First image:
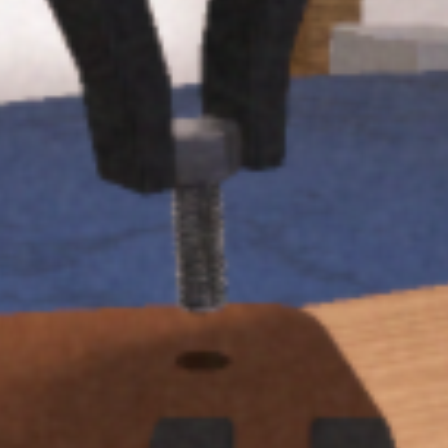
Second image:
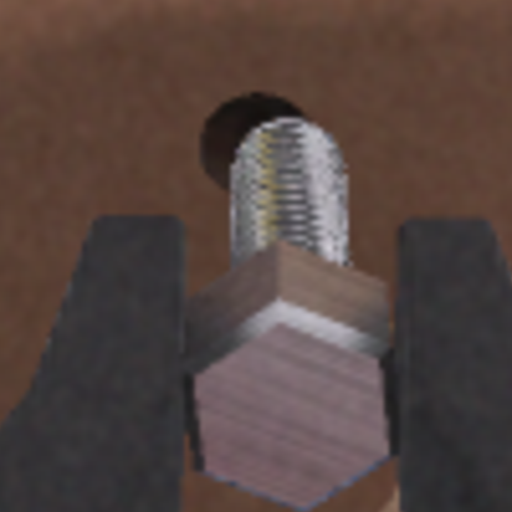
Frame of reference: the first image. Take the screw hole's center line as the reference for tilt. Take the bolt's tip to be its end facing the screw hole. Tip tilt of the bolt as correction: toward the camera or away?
As correction, the tip should be tilted 2° toward the camera.
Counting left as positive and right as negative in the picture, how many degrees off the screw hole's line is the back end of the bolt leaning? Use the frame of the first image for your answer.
3°
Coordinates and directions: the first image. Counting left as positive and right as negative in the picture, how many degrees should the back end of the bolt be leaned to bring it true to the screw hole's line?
-3°
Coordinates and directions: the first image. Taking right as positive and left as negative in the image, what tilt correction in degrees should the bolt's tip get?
-3°
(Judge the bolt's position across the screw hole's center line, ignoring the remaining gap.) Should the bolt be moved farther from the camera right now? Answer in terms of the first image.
No
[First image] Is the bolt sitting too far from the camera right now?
Yes
